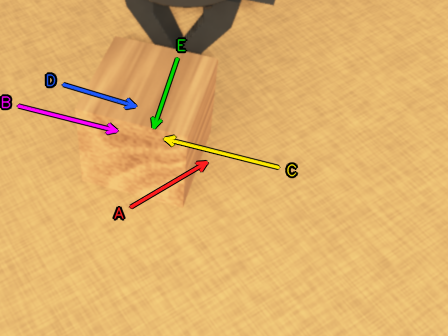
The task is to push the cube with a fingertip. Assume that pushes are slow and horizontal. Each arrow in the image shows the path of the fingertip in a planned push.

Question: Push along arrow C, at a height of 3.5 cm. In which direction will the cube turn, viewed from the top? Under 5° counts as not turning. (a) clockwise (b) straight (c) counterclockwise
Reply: a
